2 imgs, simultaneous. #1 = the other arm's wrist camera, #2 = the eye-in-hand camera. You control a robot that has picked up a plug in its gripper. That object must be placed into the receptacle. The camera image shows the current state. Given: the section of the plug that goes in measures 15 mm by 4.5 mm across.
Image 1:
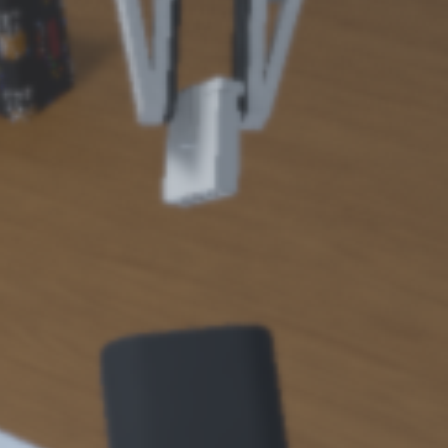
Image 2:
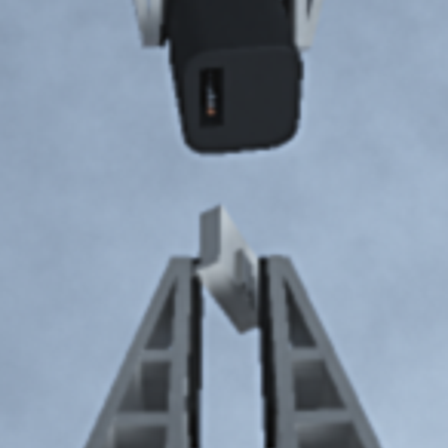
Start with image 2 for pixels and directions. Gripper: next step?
Swing the plug's rear end 6.6° right and 12.4° away from the camera, pivoting on its leading end. Turn it 28.2° clockwise, as seen from its rear end. Move the plug 2 mm right and 11 mm towards the camera. Then push it straight in.

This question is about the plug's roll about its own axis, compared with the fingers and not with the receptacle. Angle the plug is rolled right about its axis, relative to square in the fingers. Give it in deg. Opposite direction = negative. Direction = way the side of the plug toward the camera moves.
-28.2

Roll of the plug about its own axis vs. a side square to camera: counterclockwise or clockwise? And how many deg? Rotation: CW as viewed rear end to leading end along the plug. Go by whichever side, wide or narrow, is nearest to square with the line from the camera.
28.2° counterclockwise
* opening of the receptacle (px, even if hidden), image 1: [225, 343]
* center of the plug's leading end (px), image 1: [199, 198]
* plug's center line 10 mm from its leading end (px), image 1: [202, 140]
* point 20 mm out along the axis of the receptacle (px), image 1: [208, 220]
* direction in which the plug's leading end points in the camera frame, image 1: [-0.04, 1.00, 0.05]
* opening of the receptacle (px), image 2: [211, 98]
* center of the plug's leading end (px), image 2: [229, 236]
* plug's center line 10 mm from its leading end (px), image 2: [229, 268]
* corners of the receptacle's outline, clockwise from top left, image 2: [198, 68], [224, 66], [224, 125], [199, 128]
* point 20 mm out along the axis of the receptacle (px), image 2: [226, 164]
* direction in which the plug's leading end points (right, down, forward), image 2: [-0.02, -0.60, 0.80]
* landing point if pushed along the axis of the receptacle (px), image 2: [209, 139]
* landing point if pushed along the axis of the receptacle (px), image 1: [221, 361]

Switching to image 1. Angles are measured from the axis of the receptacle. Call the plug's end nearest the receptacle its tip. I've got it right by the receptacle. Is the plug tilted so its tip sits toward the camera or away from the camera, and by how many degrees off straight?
Tip away from the camera, 10.0°

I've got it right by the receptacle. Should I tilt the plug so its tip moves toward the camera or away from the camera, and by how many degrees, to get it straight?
Tip toward the camera, 10.0°
